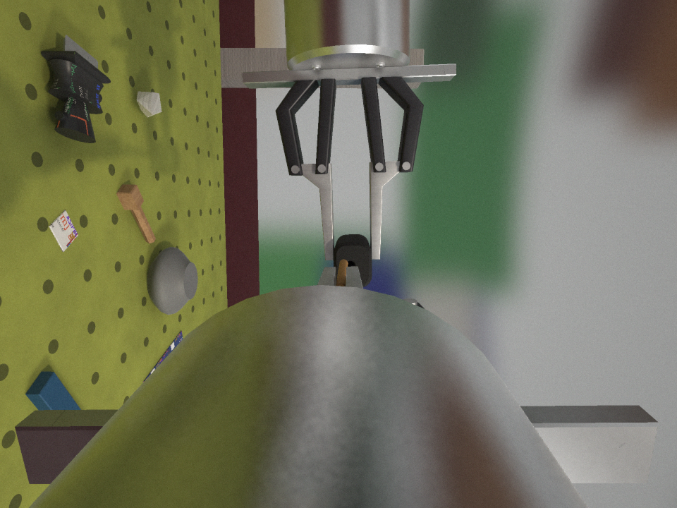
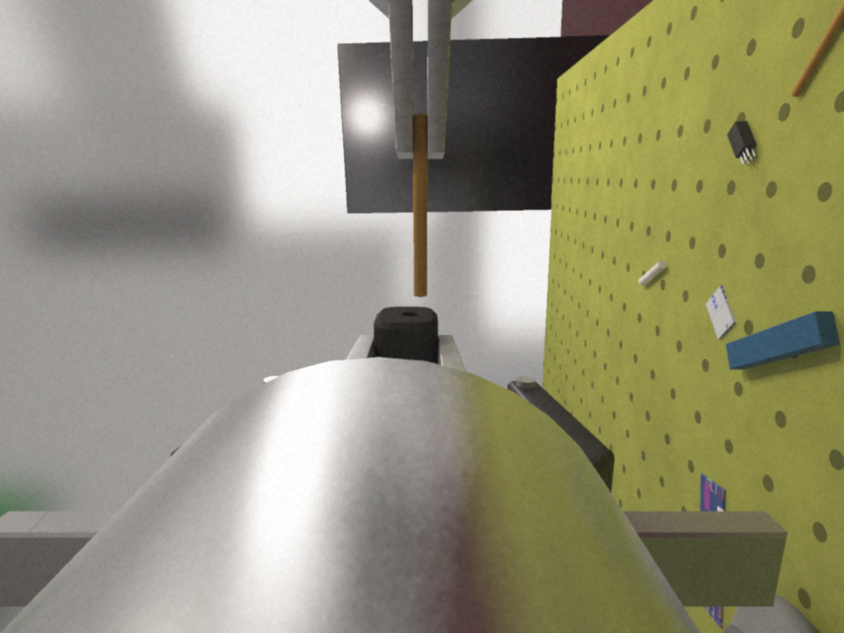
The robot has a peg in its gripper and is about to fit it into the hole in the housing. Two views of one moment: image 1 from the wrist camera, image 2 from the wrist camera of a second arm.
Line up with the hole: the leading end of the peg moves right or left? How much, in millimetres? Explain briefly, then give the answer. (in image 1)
Tip at (343,263), hole at (349,266)
Gap along the axis ≈ 7.1 mm
Pushed straight in, it lands at (343,261)
Its miss has a component of 6.0 px left
Scale that way ≈ 1.75 px/mm
Offset = 6.0 / 1.75 = 3.4 mm
Final answer: Right, 3.4 mm
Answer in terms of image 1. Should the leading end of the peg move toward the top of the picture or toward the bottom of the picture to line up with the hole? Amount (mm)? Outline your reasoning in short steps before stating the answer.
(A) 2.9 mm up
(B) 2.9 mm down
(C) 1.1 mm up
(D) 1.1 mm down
Tip at (343,263), hole at (349,266)
Gap along the axis ≈ 7.1 mm
Pushed straight in, it lands at (343,261)
Its miss has a component of 5.0 px toward the top of the picture
Scale that way ≈ 1.72 px/mm
Offset = 5.0 / 1.72 = 2.9 mm
Final answer: B
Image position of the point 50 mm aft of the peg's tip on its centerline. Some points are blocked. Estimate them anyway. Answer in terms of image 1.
(341,284)
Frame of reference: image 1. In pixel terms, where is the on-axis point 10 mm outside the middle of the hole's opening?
(349,269)
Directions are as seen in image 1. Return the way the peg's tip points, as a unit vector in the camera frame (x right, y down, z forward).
[0.03, -0.16, 0.99]
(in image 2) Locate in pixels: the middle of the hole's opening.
(410,313)
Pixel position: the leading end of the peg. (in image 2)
(420,295)
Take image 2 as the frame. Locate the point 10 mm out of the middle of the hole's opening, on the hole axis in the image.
(410,285)
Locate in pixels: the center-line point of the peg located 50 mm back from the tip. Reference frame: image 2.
(420,142)
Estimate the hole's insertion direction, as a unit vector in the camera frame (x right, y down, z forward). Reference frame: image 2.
[0.00, 0.97, 0.24]
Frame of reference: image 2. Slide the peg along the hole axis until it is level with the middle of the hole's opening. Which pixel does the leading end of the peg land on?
(420,315)
